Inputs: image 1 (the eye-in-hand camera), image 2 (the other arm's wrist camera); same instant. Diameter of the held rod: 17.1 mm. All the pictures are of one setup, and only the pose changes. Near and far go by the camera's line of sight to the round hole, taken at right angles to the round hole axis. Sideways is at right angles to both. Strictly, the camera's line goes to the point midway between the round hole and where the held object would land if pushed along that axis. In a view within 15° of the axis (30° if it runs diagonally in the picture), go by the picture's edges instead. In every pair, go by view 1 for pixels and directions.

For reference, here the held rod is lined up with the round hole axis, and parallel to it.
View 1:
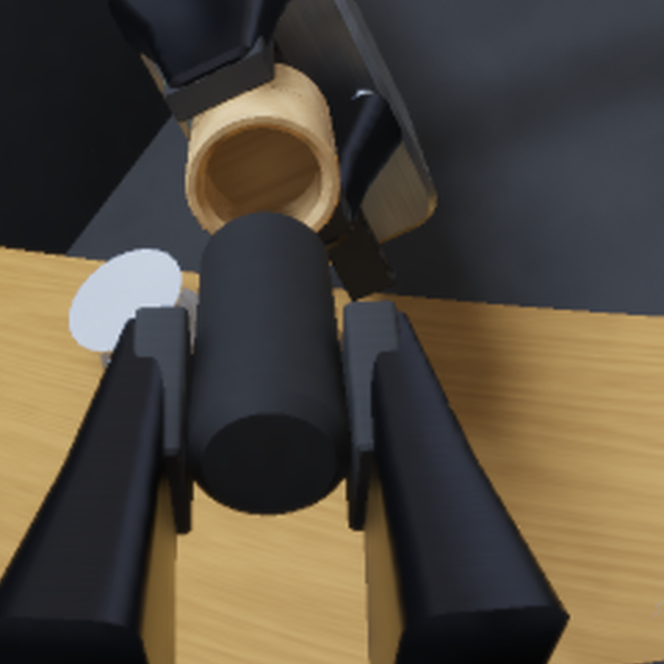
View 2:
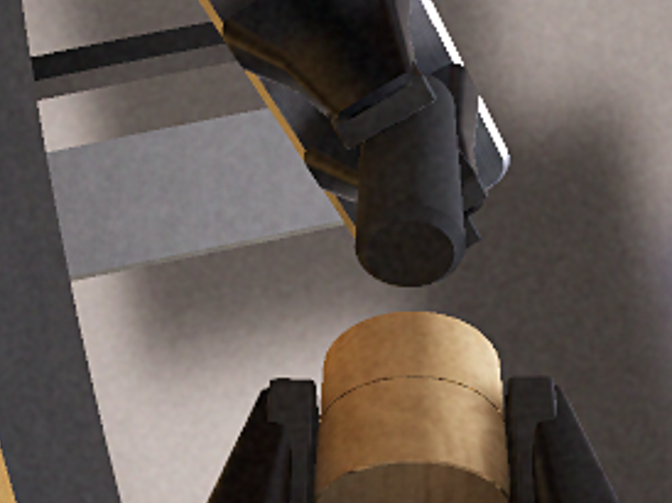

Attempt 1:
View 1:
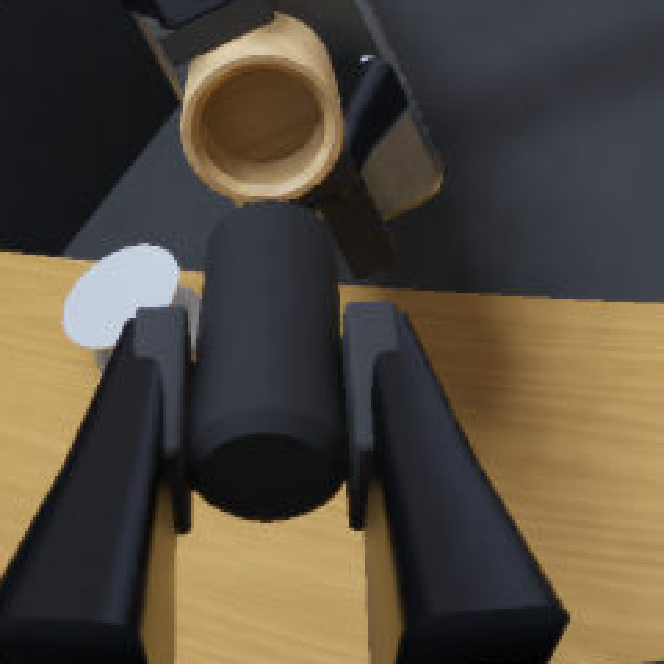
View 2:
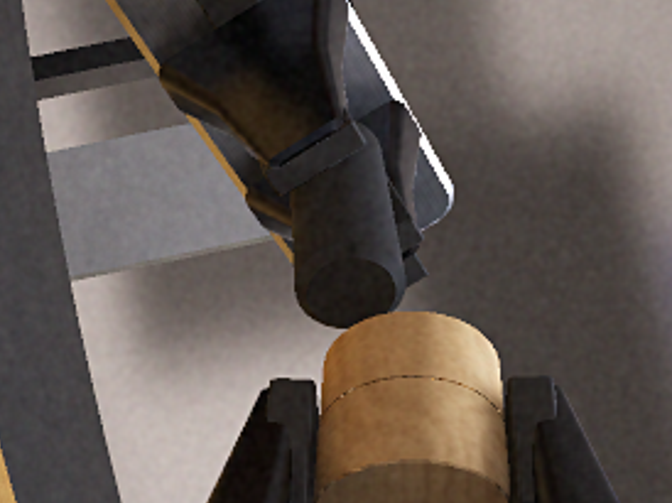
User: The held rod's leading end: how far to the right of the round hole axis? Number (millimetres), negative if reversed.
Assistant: +0.8
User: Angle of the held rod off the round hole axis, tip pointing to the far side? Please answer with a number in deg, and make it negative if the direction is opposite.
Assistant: -8
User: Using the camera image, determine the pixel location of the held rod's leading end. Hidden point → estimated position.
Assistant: (271, 246)
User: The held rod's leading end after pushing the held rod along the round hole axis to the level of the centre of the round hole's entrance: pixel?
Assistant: (269, 190)

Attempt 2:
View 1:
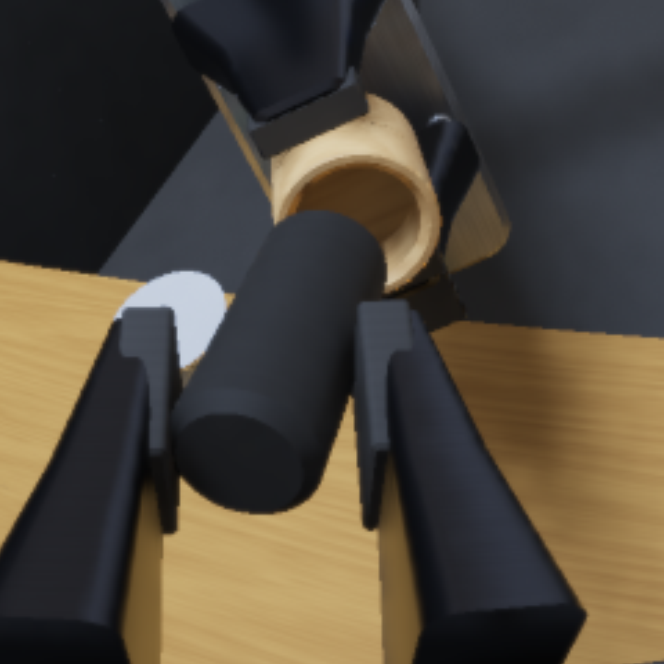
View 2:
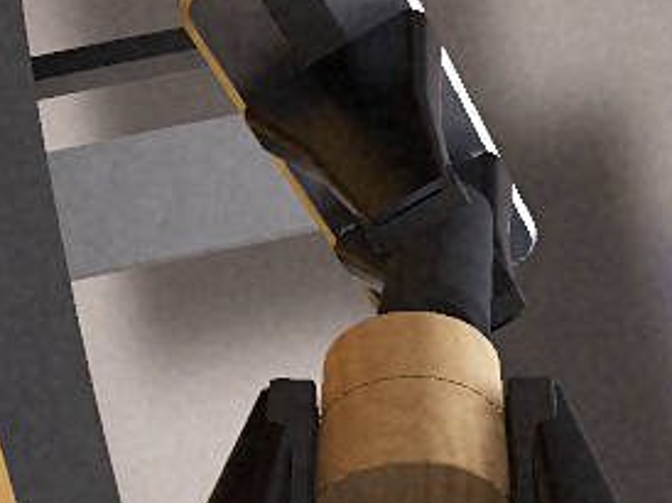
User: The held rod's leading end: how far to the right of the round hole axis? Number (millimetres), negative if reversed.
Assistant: -5.0
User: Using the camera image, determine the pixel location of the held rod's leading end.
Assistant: (326, 260)
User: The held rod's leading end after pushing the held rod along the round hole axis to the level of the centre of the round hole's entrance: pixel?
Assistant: (321, 225)

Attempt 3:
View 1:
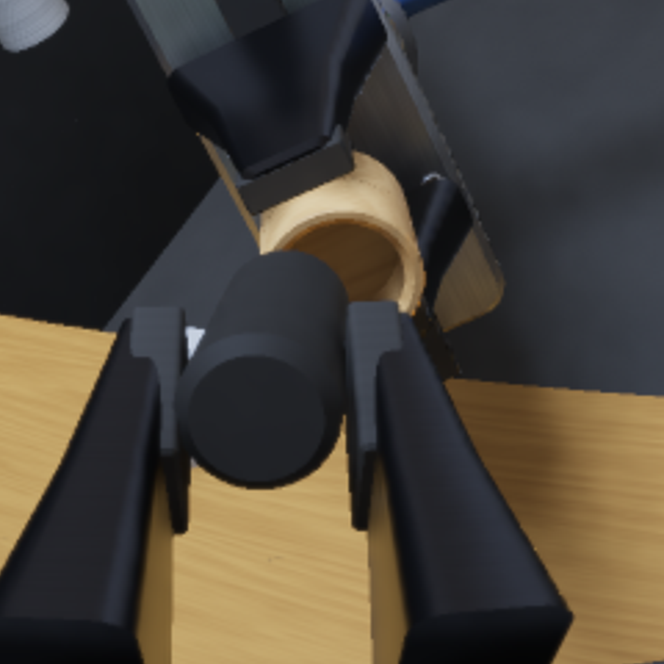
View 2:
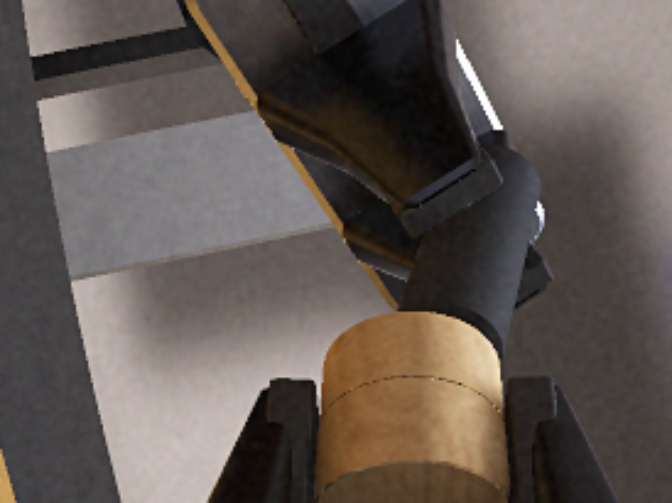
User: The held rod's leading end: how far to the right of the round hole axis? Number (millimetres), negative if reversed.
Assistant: -7.9
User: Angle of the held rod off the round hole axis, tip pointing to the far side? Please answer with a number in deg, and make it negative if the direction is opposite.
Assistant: +14
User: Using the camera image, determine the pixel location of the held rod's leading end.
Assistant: (287, 308)
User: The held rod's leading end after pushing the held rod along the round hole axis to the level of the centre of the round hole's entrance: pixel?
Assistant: (286, 275)

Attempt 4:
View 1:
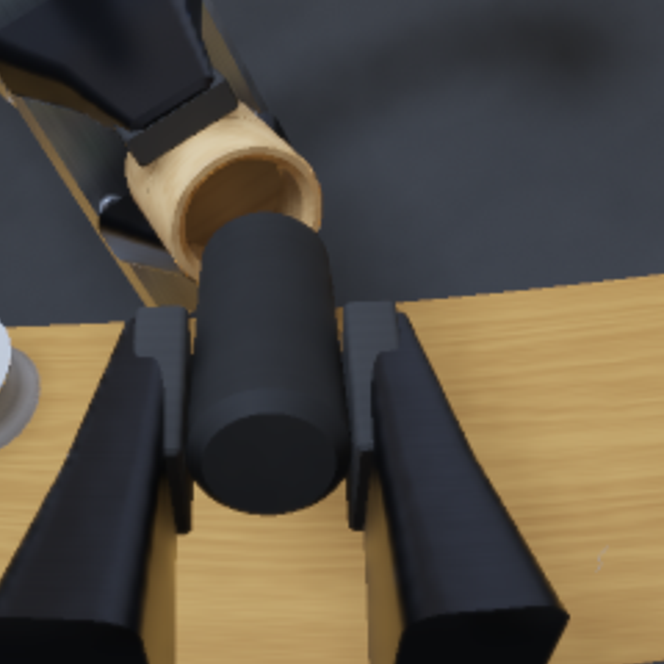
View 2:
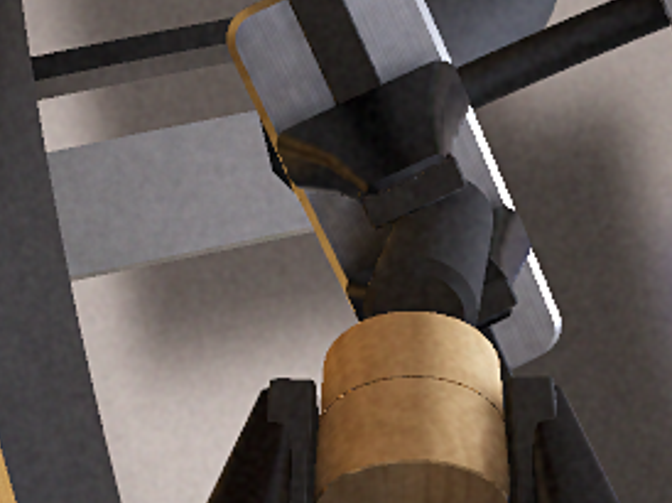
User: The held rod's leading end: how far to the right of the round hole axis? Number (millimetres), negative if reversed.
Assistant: -1.9
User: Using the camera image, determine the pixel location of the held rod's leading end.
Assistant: (265, 262)
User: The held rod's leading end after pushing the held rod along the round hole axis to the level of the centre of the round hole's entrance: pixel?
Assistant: (232, 223)

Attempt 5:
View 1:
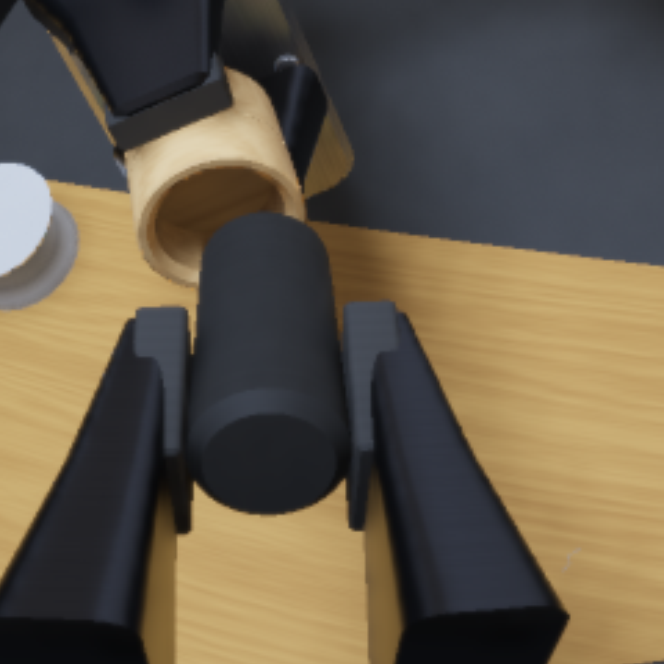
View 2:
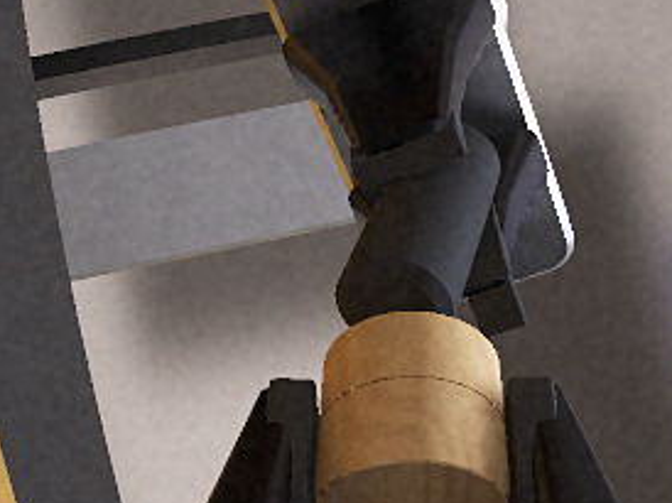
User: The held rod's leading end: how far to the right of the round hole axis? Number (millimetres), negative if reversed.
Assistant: +4.4
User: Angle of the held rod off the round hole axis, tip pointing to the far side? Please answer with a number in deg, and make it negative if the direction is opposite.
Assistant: +13
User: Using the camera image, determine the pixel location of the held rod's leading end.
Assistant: (265, 262)
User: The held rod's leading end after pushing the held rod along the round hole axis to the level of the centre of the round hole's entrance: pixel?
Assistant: (256, 230)
